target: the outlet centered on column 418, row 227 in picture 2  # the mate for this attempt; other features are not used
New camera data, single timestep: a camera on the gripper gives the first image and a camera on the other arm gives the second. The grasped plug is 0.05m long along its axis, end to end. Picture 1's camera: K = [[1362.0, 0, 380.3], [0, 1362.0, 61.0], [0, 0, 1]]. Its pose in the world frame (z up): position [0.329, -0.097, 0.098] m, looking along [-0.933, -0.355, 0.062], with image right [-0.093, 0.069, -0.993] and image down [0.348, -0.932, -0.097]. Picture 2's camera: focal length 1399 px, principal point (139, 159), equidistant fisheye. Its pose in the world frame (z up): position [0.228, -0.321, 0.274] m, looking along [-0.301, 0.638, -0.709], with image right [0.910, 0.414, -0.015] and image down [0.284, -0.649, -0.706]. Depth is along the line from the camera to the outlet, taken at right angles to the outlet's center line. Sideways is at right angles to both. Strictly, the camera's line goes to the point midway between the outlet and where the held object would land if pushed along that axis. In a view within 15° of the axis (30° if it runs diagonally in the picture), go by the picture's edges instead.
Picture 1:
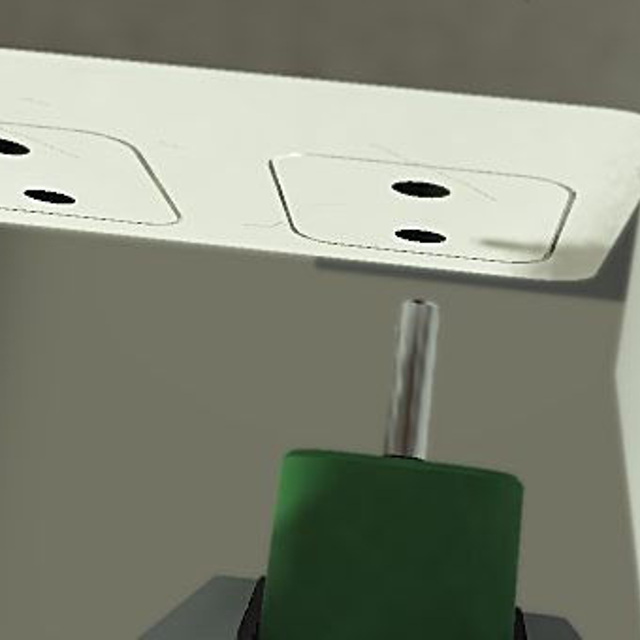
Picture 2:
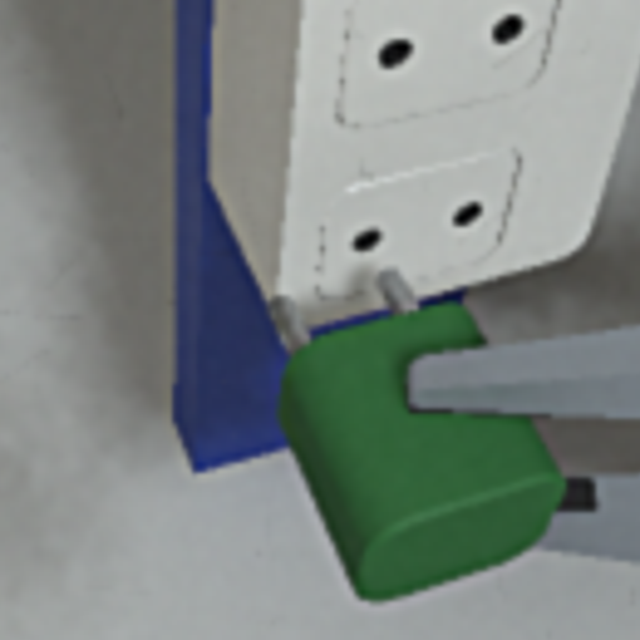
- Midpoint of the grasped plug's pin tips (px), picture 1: (418, 318)
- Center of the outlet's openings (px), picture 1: (420, 214)
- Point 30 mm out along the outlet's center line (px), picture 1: (387, 523)
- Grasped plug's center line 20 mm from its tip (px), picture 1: (399, 503)
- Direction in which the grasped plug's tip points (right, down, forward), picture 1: [0.11, -0.93, 0.35]
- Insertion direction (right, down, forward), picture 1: [0.11, -0.93, 0.35]
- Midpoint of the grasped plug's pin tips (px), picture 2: (333, 287)
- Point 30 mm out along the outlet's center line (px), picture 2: (496, 362)
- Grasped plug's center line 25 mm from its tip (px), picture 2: (394, 407)
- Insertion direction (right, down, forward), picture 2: [-0.29, -0.68, 0.68]
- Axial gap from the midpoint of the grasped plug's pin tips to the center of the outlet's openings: 7 mm
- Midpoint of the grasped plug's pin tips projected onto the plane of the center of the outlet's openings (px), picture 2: (316, 255)
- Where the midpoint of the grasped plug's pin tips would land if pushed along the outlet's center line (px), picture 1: (424, 255)
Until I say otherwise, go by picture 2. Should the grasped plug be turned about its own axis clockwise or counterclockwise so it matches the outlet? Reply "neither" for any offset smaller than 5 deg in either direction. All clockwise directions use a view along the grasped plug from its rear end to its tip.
neither
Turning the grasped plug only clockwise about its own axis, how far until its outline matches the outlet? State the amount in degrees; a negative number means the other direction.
-1
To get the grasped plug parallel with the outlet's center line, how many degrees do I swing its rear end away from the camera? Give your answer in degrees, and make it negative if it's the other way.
0
